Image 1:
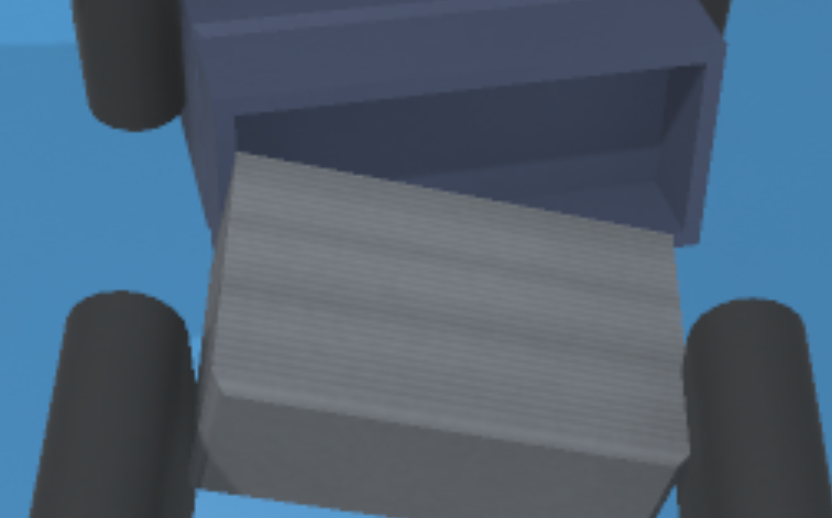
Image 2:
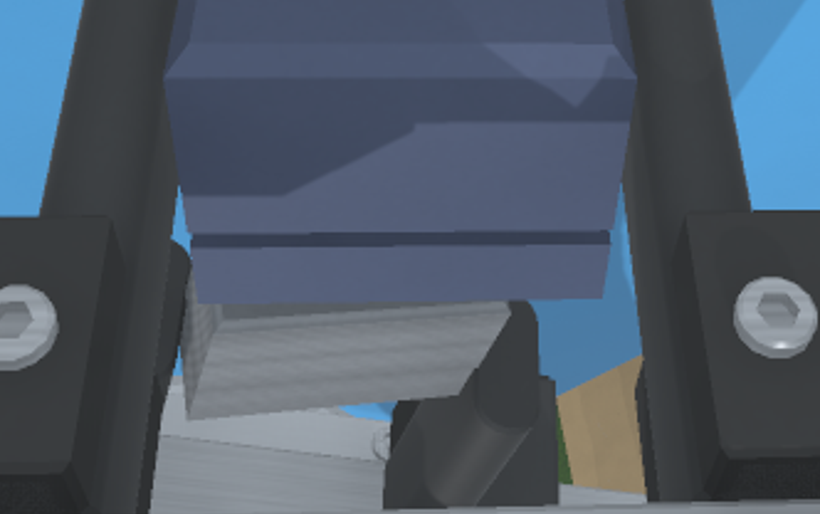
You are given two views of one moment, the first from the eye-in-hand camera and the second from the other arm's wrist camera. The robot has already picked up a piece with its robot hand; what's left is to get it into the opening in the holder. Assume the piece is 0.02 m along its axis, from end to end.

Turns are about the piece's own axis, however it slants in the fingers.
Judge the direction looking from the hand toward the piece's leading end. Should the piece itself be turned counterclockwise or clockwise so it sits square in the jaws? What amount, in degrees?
14° counterclockwise

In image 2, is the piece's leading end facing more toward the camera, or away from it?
Toward

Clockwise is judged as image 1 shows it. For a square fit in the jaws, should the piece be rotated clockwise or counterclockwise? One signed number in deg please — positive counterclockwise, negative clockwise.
14

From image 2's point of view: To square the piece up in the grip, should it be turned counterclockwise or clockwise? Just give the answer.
Clockwise

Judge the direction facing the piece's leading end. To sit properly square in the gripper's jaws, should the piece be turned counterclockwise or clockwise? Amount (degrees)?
14° clockwise
